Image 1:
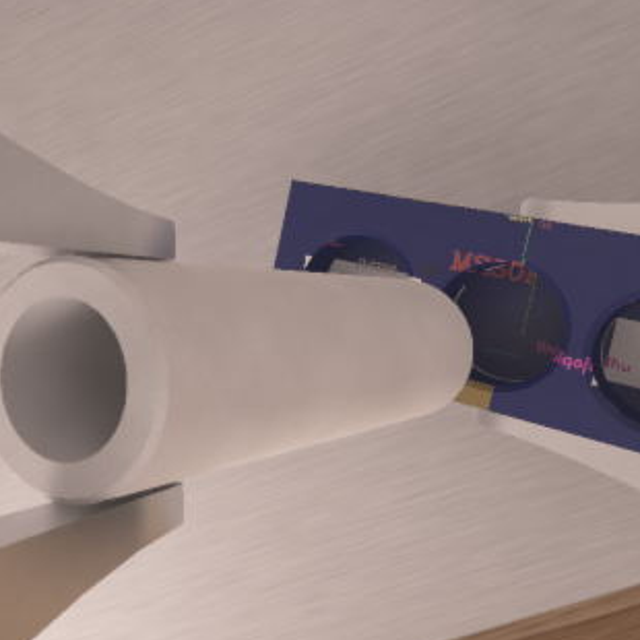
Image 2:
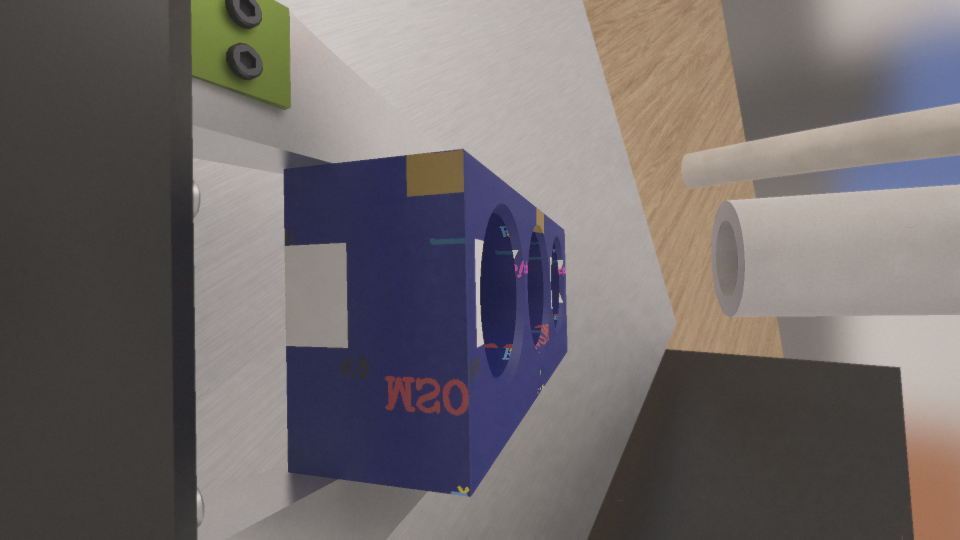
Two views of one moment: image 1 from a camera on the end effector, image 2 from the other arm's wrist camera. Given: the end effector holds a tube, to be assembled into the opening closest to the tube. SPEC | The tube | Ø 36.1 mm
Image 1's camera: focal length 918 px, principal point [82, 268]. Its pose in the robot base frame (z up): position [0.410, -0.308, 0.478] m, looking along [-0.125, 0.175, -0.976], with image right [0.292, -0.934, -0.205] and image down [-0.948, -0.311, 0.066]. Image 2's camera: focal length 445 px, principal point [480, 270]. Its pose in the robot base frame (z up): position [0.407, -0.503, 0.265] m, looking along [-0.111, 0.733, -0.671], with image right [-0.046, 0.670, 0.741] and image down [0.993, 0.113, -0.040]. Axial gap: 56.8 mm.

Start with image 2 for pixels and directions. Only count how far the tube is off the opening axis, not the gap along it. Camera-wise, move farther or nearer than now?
Nearer

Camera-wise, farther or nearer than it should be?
Farther

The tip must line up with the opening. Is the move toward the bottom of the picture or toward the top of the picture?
Down

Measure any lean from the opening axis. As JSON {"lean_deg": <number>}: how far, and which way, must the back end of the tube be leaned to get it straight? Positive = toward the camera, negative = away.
{"lean_deg": 3}

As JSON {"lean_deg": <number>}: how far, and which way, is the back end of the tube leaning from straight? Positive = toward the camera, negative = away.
{"lean_deg": -3}
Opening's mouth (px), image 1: [494, 323]
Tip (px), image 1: [401, 347]
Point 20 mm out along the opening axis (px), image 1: [479, 324]
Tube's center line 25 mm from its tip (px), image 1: [363, 351]
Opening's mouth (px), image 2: [540, 288]
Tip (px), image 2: [725, 258]
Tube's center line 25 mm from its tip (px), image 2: [818, 255]
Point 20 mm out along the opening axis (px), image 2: [603, 287]
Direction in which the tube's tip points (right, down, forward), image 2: [-0.97, 0.04, 0.25]
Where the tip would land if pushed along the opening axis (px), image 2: [544, 264]
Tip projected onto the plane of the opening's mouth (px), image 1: [457, 341]
